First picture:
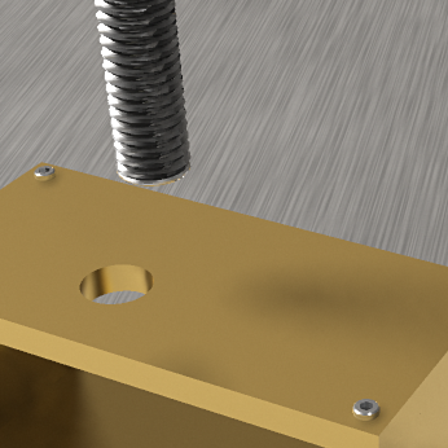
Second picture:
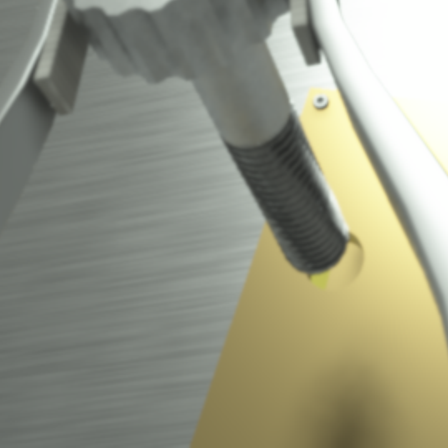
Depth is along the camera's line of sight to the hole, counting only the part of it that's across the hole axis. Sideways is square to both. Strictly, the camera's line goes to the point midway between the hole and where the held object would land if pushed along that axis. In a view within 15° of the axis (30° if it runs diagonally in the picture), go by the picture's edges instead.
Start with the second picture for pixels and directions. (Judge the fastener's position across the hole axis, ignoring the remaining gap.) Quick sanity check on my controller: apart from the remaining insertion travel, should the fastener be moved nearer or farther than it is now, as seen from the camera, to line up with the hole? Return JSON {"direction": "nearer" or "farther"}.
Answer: {"direction": "farther"}
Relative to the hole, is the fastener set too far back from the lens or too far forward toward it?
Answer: Too far forward toward the lens, 11 mm.
